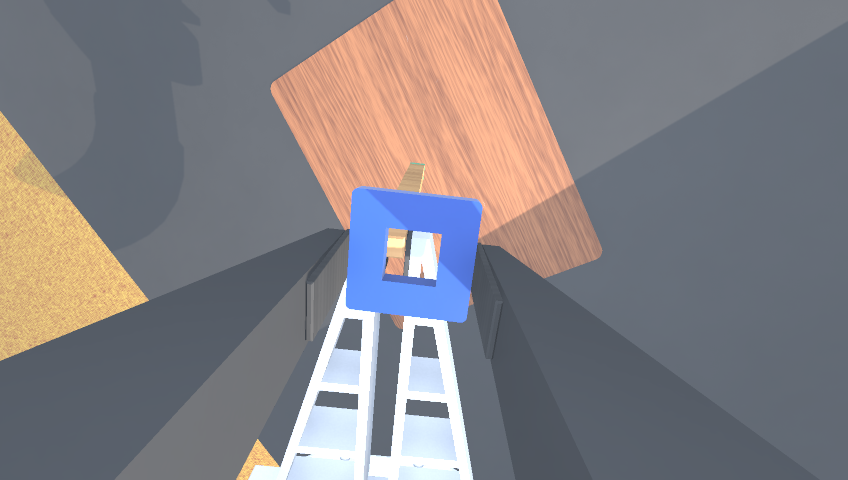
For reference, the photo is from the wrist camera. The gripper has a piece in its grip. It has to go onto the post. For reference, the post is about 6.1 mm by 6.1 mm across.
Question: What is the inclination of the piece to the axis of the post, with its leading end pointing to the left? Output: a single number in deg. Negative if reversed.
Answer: -2.9

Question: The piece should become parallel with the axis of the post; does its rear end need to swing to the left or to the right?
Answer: right

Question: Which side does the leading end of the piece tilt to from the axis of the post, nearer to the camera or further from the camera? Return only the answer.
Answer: further

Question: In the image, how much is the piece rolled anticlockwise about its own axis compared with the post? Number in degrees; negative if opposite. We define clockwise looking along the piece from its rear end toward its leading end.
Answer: 0.0

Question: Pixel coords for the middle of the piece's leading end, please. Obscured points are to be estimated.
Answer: [413, 251]

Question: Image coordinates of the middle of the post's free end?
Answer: [392, 247]

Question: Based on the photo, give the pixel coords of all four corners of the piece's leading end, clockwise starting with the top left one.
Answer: [357, 185], [481, 199], [464, 314], [350, 300]

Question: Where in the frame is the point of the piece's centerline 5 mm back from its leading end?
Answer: [411, 257]

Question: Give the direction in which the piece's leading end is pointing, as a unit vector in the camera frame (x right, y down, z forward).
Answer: [0.05, -0.23, 0.97]

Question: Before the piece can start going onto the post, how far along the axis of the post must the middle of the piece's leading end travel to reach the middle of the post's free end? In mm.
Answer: 1.8 mm

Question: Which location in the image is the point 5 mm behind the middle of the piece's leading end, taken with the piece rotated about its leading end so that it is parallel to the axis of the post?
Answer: [412, 258]

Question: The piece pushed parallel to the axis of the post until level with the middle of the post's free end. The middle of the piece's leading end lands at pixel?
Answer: [413, 249]
